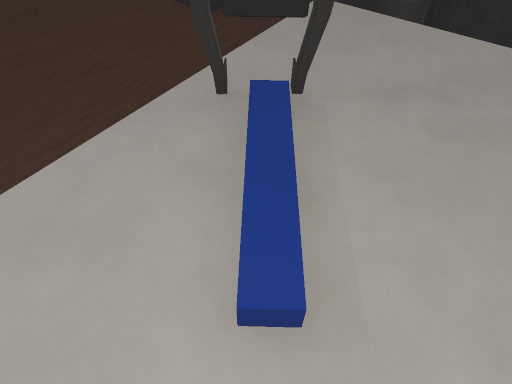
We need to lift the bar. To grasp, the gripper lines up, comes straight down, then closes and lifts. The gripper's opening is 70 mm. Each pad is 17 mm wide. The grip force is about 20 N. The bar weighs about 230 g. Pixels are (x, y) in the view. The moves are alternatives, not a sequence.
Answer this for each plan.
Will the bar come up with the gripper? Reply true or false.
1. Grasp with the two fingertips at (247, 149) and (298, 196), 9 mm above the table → false
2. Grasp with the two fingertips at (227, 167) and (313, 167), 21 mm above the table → true
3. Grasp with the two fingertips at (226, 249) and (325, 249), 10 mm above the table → true
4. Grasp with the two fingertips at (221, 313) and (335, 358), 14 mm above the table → false
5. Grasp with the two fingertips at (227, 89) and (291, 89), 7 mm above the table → false
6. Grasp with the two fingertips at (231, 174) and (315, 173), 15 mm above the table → true
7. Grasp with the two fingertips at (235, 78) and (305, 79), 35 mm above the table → false
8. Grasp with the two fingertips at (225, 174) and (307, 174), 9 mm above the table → true
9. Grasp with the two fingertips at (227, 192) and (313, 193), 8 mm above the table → true
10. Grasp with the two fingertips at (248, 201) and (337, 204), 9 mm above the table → false
